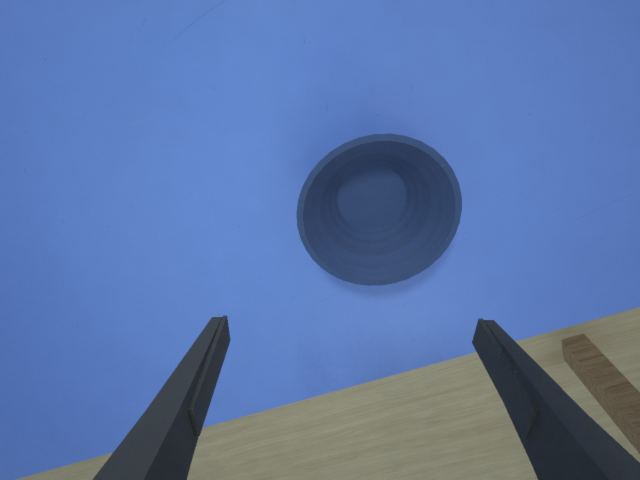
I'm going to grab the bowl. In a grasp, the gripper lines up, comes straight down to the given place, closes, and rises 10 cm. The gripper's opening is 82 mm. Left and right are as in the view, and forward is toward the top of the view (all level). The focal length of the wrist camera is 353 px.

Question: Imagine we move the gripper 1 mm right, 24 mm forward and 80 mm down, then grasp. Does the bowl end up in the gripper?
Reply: No.

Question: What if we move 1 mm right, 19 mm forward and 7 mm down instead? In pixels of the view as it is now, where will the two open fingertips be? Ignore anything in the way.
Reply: (229, 268) and (479, 271)

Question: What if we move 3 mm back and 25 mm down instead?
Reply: (243, 292) and (448, 294)
